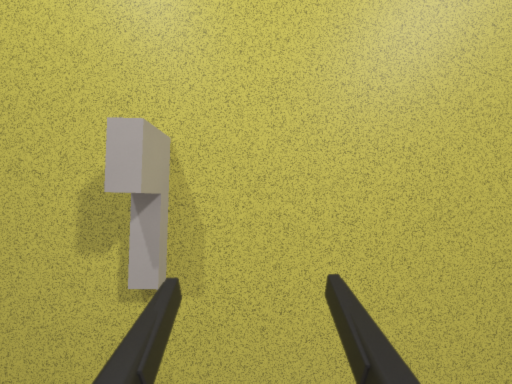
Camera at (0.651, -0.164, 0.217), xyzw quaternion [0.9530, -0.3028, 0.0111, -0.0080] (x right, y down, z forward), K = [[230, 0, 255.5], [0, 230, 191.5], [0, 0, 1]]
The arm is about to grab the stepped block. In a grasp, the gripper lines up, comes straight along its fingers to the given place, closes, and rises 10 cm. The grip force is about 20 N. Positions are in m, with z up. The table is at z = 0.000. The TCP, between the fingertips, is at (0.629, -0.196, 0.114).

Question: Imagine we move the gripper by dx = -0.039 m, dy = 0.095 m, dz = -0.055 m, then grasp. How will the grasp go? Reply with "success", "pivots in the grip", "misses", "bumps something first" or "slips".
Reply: misses

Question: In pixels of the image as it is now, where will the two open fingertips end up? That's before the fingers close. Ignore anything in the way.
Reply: (78, 174) and (173, 173)
